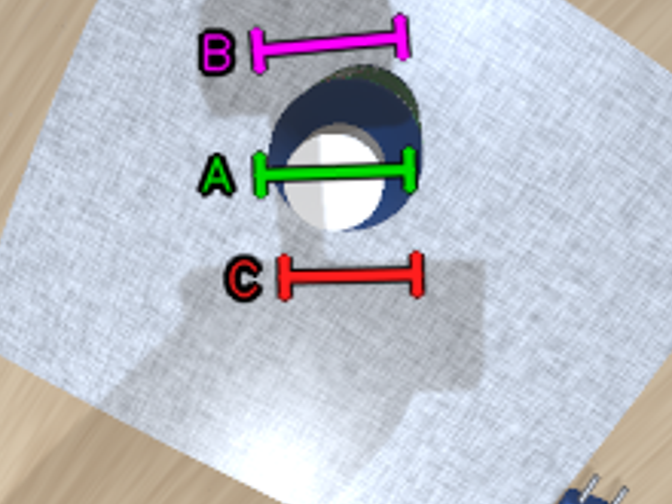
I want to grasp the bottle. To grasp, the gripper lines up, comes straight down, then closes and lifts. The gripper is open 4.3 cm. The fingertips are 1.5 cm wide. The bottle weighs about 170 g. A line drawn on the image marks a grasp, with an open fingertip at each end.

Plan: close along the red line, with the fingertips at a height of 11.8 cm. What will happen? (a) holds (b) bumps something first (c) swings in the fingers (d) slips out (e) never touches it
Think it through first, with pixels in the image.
Open fingertips: (284, 277) and (416, 274)
Way in: clear.
Between the pads: nothing. They close 1.4 cm to the side of it.
Answer: e
